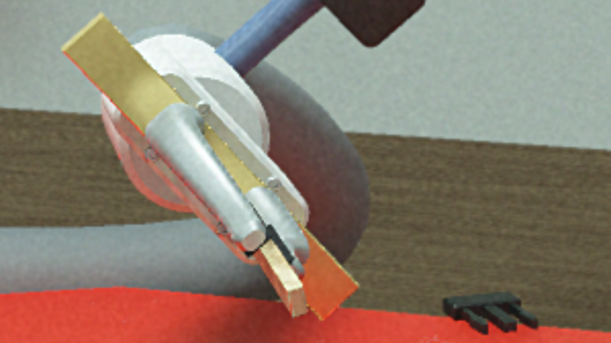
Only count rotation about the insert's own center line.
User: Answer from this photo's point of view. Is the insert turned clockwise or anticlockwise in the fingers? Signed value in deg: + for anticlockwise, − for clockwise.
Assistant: -29
